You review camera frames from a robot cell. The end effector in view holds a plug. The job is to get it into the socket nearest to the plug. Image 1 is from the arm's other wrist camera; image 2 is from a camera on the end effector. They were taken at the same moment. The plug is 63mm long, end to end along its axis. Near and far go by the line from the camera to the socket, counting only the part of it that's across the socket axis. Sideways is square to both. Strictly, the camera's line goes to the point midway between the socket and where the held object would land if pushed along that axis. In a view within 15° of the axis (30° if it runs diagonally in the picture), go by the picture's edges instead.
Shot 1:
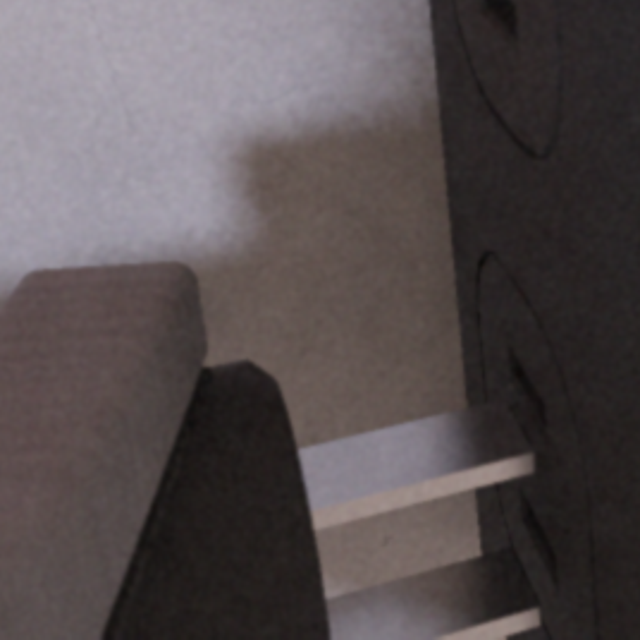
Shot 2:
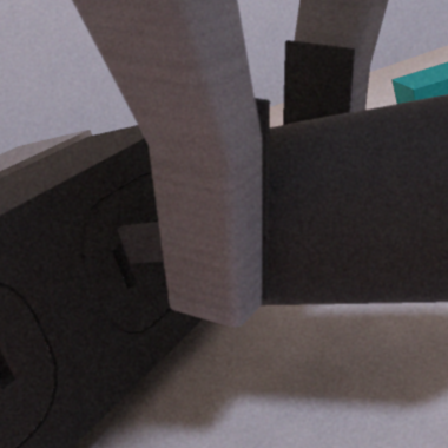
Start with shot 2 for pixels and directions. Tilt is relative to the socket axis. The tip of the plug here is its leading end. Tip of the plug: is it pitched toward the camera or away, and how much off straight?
Away, 1.9°
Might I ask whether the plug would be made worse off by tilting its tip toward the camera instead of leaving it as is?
No
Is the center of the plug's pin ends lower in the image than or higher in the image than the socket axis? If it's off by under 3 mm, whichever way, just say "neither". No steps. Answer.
higher
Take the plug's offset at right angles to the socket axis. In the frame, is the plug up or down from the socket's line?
It's up from the line in the frame.
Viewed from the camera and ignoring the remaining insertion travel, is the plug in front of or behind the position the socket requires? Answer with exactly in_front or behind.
in_front
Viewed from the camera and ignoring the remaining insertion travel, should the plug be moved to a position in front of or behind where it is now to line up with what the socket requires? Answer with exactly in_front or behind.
behind
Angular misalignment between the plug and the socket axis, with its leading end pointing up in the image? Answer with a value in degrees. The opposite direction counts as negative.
1.1
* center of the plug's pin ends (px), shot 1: (526, 509)
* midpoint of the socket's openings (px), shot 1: (532, 466)
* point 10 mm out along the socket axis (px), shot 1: (401, 506)
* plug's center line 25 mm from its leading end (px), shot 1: (161, 610)
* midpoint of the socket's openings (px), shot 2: (147, 251)
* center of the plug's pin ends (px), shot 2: (147, 229)
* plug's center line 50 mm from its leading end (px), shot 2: (420, 201)
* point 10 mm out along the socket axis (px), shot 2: (191, 246)
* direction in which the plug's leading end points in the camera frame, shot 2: [-0.84, 0.02, 0.55]
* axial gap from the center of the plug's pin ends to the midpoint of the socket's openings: 1.9 mm
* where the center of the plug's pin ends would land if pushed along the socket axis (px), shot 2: (139, 230)
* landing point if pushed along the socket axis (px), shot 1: (551, 501)
